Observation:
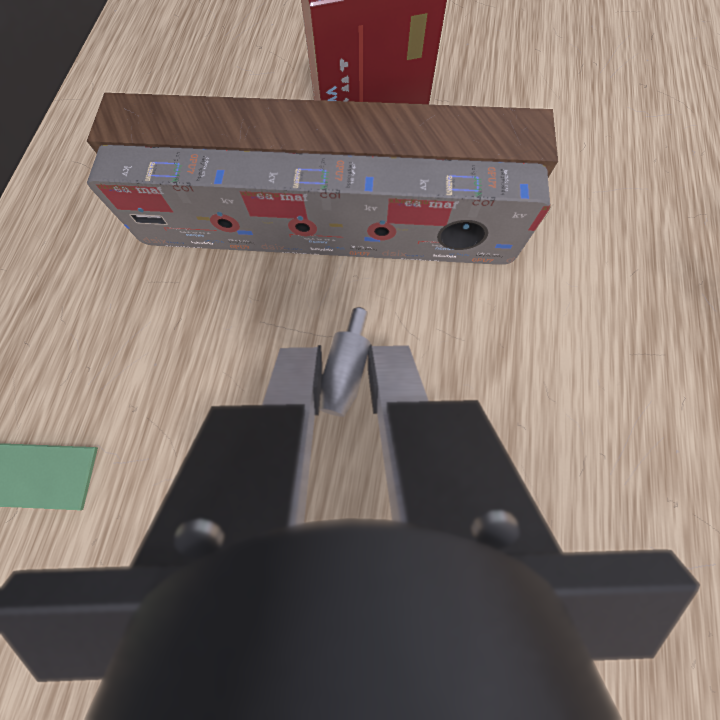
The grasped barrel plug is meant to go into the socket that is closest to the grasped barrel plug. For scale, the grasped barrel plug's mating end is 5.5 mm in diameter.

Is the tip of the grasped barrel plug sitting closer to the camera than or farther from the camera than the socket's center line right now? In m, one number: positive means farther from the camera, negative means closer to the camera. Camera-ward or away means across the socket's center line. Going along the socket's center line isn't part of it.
-0.008
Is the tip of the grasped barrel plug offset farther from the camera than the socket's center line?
No
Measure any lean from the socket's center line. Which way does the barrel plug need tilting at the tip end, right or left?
Left
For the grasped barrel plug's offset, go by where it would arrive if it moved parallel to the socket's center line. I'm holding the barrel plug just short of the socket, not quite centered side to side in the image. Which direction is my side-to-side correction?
Rightward.
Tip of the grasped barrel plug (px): (360, 309)
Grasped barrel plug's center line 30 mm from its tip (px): (336, 395)
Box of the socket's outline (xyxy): [374, 226, 389, 236]
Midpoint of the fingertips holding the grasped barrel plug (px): (344, 357)
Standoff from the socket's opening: 0.037 m
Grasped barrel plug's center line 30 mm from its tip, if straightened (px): (353, 397)
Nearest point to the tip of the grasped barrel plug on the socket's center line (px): (375, 320)
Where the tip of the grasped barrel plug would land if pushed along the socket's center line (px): (368, 216)
